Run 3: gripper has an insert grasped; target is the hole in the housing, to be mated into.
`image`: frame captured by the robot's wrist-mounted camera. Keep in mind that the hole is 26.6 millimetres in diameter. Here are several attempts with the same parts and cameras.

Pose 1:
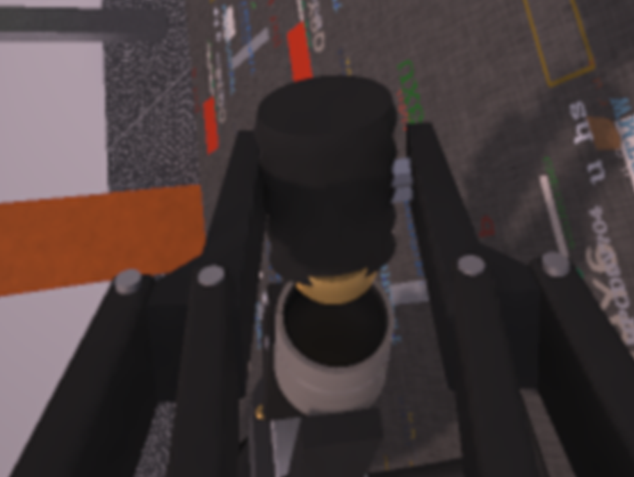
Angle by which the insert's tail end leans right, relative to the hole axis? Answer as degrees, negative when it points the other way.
-5
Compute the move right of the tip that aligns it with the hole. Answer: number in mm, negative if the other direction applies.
+1.8
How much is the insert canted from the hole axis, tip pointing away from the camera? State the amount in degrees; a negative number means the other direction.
+1
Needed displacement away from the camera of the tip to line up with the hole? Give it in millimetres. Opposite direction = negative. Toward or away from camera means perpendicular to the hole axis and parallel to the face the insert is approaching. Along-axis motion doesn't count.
-7.6
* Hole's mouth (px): (335, 314)

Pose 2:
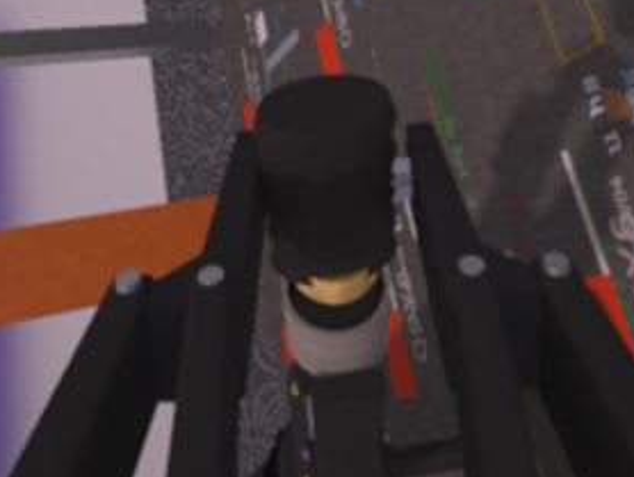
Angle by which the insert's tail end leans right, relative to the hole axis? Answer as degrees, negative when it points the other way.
0
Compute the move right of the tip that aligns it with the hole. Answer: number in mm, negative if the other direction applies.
-0.1
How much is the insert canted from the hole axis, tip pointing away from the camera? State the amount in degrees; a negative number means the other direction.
0
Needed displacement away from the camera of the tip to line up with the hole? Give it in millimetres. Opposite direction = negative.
+7.6
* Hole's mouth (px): (335, 283)

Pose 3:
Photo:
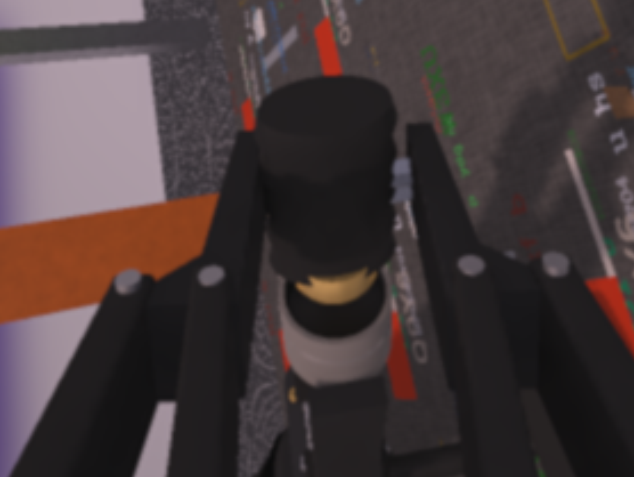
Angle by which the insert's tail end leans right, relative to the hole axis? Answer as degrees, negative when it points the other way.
0
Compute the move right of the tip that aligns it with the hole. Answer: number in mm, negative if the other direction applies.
0.0
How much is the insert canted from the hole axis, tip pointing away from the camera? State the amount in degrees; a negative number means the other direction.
0
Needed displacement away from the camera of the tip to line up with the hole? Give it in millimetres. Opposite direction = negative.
0.0
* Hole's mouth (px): (335, 288)

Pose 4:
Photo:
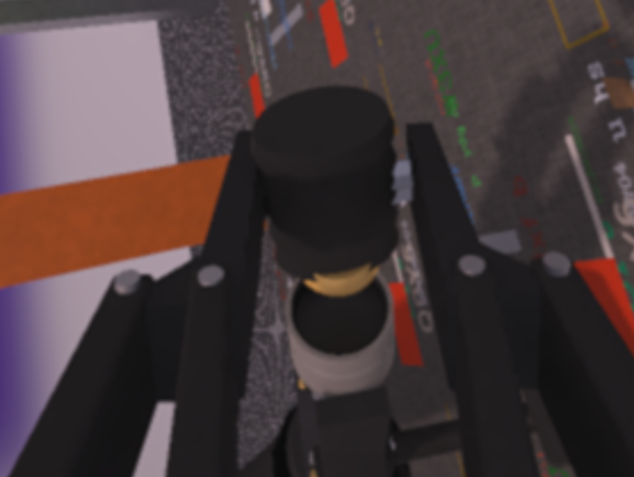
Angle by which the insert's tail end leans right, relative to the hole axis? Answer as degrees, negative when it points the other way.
-1
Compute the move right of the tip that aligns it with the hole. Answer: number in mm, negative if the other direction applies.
-0.9
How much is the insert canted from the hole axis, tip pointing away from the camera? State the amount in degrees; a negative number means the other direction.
+4
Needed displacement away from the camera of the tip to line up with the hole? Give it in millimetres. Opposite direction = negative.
-1.2
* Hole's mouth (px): (339, 305)

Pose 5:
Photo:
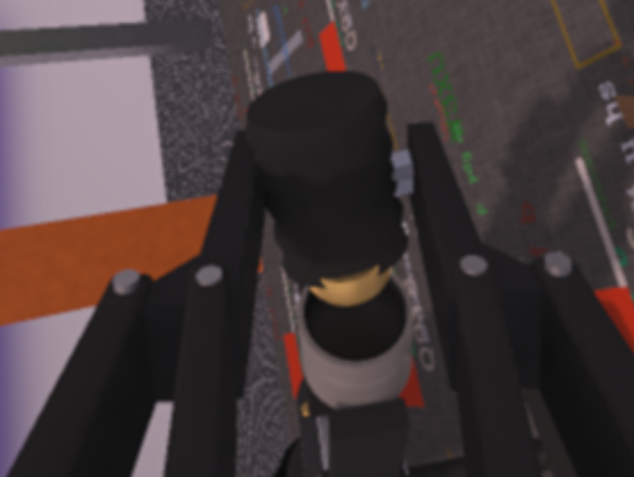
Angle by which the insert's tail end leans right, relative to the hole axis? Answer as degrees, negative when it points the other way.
-7
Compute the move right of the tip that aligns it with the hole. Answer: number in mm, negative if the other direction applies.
+1.3
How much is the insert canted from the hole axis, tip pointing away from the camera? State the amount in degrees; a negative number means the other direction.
-2
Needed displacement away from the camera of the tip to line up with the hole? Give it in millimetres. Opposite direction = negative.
-3.0
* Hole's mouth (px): (355, 309)

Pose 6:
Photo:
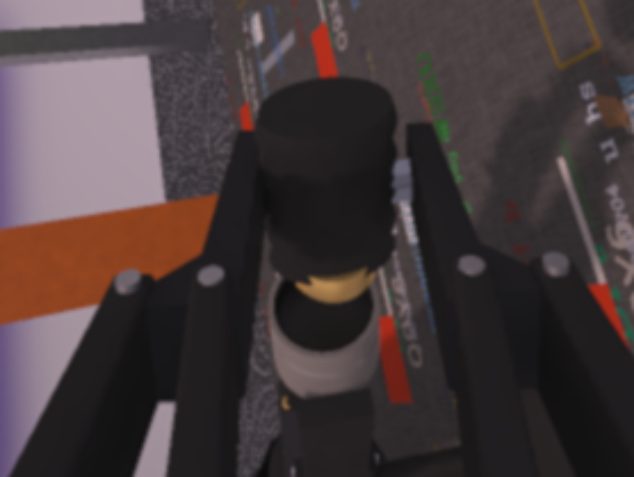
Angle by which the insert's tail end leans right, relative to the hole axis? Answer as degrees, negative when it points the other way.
0
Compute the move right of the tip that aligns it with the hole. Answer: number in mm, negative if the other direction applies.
-3.5
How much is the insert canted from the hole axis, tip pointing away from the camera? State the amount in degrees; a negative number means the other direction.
+1
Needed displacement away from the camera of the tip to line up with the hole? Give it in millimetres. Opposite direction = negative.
+0.6
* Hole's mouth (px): (323, 302)

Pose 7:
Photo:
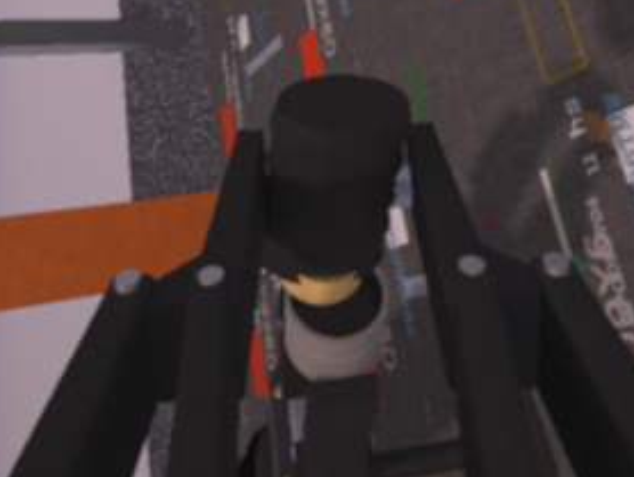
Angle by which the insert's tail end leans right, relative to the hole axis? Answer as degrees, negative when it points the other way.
+5
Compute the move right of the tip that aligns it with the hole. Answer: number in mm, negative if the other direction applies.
+5.3
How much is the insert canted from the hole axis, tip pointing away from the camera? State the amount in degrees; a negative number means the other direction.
-1
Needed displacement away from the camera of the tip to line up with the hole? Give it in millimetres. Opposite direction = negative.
+12.7
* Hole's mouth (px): (336, 292)

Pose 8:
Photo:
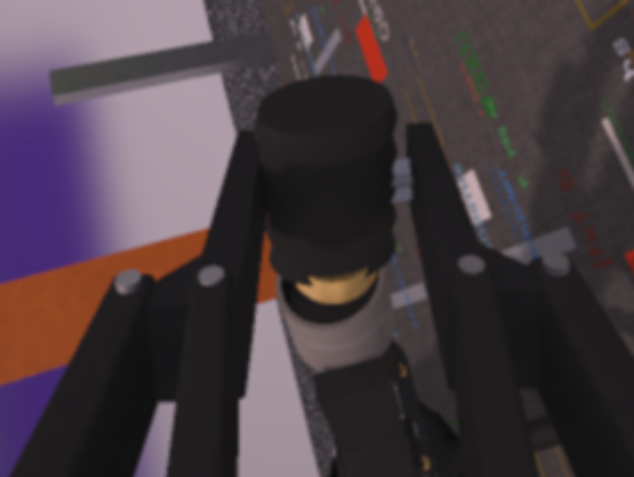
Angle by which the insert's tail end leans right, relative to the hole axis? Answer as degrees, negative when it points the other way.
+8
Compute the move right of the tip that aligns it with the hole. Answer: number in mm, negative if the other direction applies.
-2.0
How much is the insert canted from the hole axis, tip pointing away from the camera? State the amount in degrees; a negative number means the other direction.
+2
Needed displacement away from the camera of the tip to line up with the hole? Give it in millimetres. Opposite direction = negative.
+6.7
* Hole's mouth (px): (329, 276)
